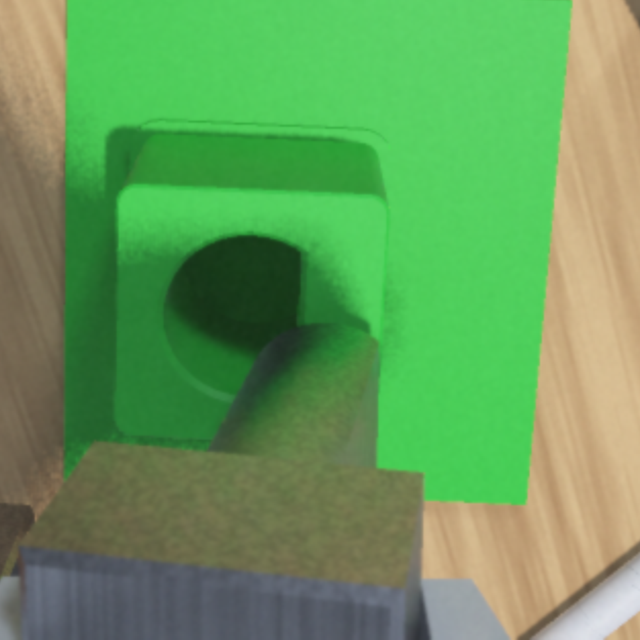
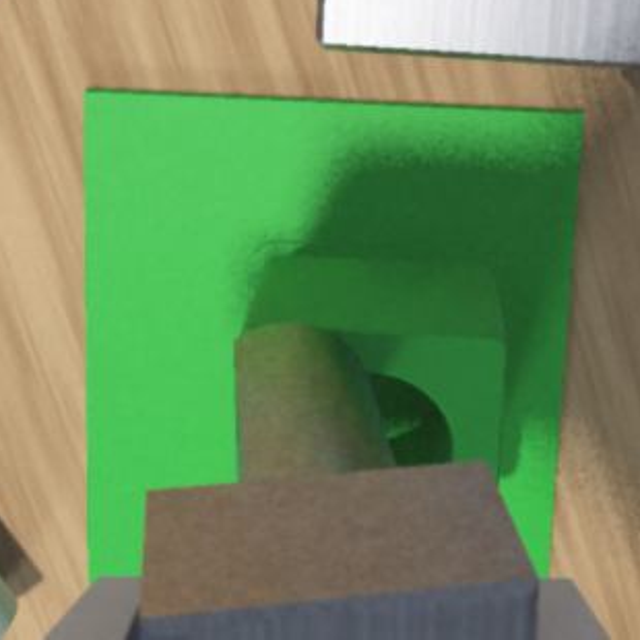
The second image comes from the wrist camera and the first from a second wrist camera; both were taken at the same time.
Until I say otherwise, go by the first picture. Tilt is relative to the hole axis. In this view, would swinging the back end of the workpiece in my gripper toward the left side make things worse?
Yes
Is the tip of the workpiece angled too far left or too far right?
Too far right
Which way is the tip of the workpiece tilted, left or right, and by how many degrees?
Right, 10 degrees
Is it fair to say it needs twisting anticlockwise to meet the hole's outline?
No
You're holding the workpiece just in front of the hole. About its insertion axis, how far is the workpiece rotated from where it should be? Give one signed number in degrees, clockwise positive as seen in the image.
-2°
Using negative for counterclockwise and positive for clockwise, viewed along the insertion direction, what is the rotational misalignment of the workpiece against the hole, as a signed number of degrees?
-2°
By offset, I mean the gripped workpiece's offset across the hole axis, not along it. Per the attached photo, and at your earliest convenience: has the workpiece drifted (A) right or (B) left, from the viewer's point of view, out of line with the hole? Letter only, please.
A
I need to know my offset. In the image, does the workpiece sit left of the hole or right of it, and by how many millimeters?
Right of it, 11 mm
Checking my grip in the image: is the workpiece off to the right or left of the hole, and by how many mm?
Right, 11 mm
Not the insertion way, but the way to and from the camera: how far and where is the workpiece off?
9 mm too far from the camera
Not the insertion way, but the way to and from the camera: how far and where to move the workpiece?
9 mm closer to the camera
